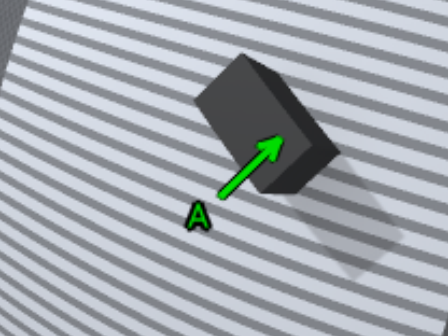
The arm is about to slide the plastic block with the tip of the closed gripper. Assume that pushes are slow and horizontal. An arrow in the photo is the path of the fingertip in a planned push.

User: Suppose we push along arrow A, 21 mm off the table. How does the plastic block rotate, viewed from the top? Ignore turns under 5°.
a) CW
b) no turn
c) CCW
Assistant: c
